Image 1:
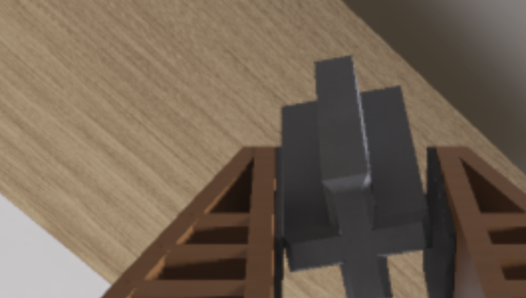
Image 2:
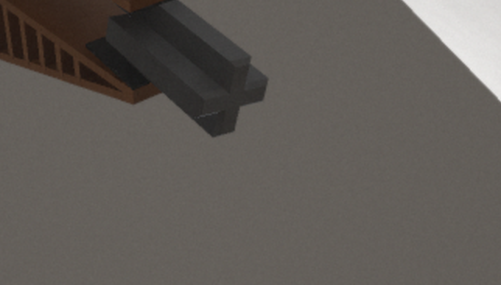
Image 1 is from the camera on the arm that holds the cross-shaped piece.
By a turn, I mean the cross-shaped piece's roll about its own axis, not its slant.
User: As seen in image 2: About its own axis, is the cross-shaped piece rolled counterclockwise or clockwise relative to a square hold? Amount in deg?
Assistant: clockwise, 11.0°

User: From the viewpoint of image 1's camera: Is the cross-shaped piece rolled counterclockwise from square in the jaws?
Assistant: yes

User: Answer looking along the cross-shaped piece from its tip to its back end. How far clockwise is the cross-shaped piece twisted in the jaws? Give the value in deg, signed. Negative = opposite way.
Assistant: 11.0

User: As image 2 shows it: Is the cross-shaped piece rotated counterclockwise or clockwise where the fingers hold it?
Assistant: clockwise
